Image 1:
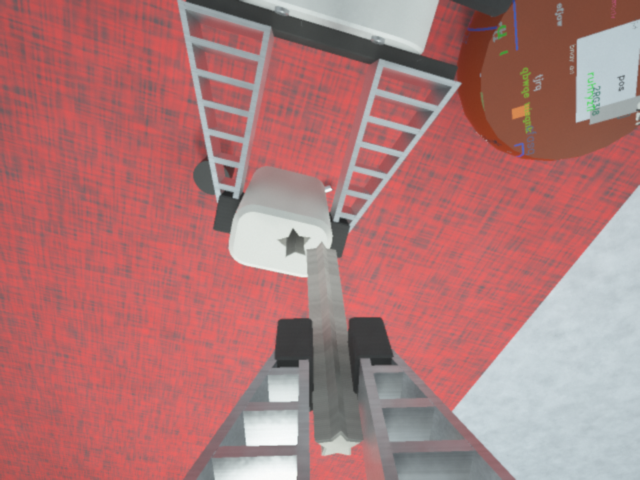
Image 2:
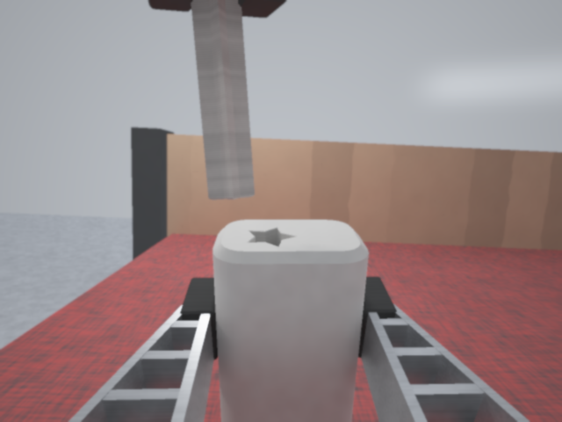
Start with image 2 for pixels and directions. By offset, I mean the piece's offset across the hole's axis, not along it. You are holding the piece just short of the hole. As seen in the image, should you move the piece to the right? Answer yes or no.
Yes

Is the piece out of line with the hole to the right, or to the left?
left

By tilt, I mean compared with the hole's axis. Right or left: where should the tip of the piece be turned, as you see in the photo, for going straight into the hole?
left

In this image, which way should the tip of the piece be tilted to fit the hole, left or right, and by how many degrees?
Left, 3 degrees

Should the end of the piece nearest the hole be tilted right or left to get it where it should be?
left

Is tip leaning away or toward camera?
toward

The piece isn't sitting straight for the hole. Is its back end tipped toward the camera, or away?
Away

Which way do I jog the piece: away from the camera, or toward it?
away

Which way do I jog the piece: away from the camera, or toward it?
away
